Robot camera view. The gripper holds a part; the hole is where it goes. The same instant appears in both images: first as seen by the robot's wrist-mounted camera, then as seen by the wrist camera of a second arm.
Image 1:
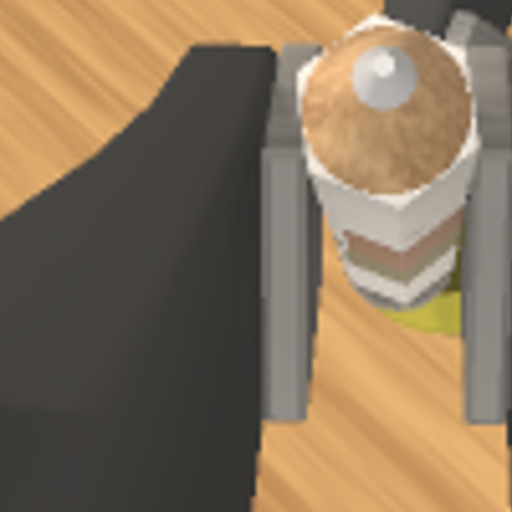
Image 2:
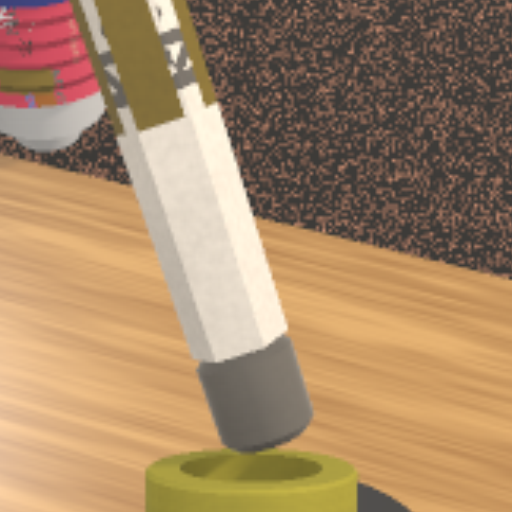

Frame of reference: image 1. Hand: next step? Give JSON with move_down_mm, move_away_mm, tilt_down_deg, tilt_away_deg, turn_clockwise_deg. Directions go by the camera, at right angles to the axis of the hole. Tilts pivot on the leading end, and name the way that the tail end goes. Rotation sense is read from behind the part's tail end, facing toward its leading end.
{"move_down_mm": -4.1, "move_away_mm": -2.3, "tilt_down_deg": 5, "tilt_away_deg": 19, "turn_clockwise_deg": 0}
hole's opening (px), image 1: x=444, y=214
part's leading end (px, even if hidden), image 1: x=398, y=255
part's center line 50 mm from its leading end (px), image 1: x=393, y=184
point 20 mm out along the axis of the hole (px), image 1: x=357, y=191
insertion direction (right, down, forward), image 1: [0.30, 0.22, 0.93]
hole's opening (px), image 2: x=251, y=467
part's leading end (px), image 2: x=270, y=436
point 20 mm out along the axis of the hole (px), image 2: x=251, y=240
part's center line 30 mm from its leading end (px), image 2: x=164, y=114
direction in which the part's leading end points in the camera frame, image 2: [0.30, 0.87, 0.39]
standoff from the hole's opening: 2 mm
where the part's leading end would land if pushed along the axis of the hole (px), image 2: x=270, y=458
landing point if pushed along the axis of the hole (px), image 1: x=407, y=257
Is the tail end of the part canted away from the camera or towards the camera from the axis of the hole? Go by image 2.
towards
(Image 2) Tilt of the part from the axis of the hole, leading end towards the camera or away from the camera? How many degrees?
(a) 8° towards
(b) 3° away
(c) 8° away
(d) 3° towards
c
